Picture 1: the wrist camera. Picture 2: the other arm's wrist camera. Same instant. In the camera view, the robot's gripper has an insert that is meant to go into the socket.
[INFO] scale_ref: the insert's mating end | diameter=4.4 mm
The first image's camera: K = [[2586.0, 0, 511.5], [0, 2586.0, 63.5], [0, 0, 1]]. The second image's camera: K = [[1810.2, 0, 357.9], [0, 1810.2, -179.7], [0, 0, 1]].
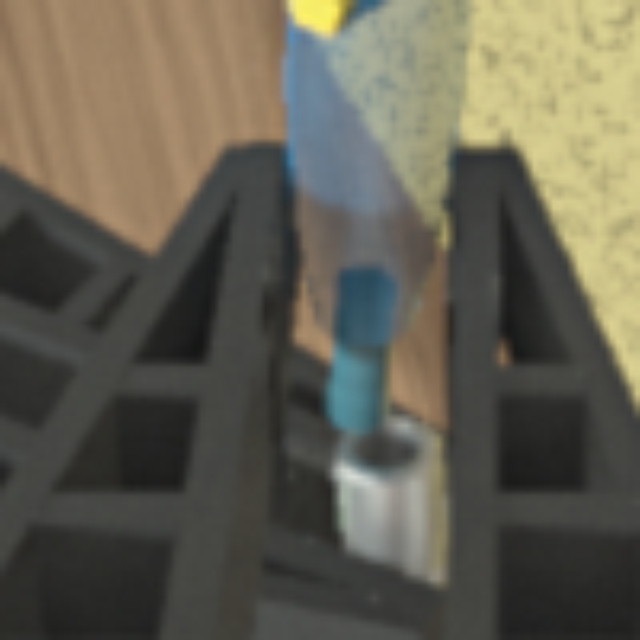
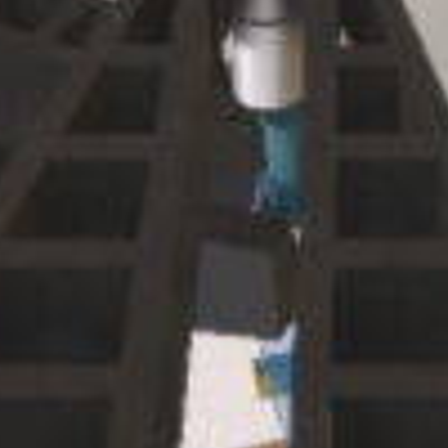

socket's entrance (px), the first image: (387, 447)
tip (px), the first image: (359, 414)
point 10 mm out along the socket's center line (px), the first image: (375, 338)
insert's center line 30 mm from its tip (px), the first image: (376, 66)
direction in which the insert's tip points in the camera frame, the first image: [-0.07, 0.86, 0.51]
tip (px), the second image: (283, 115)
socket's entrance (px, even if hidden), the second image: (271, 89)
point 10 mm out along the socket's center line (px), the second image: (274, 168)
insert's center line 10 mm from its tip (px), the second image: (293, 187)
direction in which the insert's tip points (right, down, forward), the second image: [-0.08, -0.84, -0.54]
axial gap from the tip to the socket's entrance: 1 mm
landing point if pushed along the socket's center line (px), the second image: (283, 106)
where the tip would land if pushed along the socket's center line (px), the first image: (360, 426)

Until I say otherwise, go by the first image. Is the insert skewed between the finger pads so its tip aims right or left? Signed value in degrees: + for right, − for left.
-4

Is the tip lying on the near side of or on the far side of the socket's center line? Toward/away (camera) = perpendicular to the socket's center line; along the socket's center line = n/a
far side

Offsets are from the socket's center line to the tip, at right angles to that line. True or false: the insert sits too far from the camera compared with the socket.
True

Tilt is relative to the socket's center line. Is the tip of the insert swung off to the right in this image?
No.

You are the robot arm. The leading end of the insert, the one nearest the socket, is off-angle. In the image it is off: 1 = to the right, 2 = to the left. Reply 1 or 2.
2
